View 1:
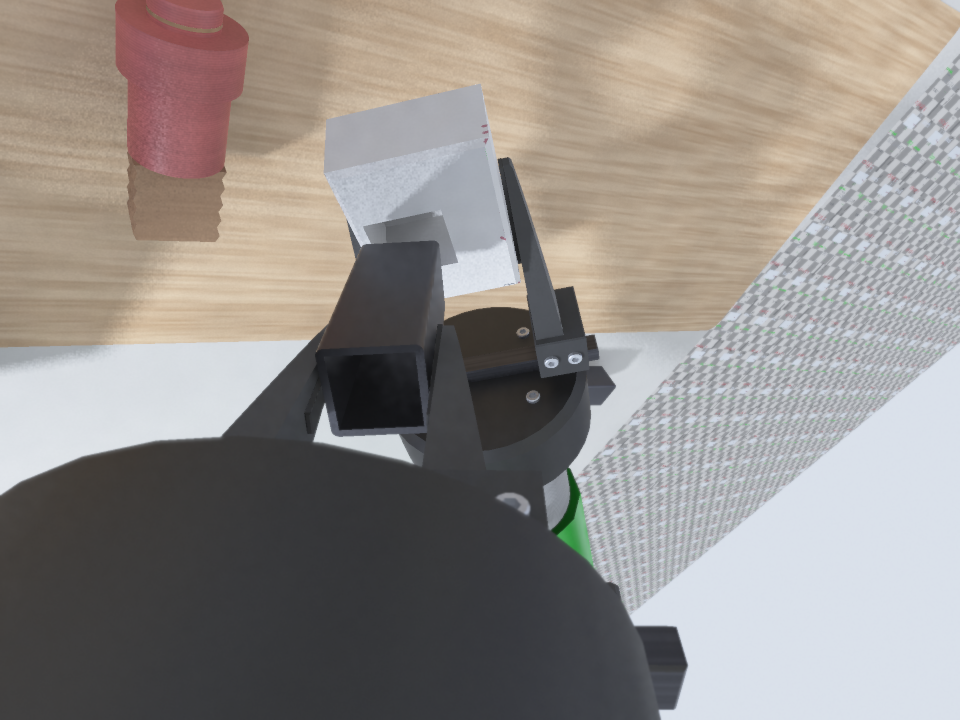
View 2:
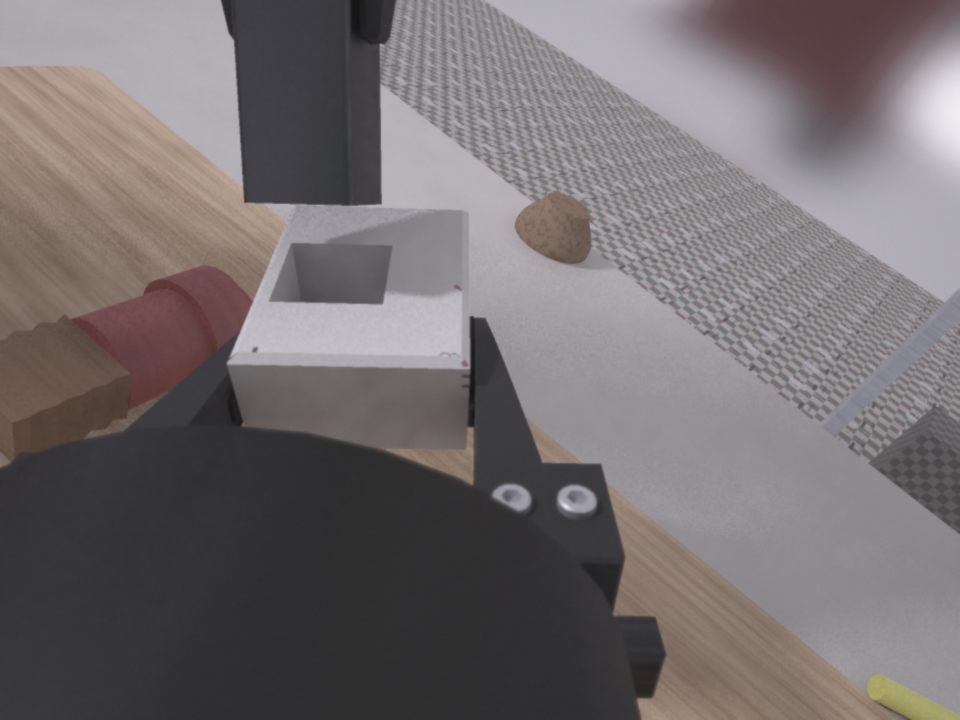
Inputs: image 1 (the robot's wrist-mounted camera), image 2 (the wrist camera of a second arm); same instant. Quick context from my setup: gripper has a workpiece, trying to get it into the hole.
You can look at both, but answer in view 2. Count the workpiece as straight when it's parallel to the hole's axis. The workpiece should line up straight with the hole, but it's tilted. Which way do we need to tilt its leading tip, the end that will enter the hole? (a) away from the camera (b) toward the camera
a

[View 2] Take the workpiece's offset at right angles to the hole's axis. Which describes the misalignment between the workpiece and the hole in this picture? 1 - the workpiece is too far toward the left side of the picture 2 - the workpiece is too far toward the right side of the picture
1

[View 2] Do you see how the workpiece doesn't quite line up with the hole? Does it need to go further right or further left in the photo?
It needs to go further right.

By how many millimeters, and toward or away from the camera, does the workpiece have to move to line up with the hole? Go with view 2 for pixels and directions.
2.8 mm toward the camera.

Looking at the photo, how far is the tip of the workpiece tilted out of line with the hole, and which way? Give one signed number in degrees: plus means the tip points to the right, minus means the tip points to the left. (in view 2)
-5°

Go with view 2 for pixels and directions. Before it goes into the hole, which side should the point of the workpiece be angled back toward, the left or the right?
It should be angled back toward the right.

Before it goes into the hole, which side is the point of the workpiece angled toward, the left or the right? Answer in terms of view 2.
It's angled toward the left.
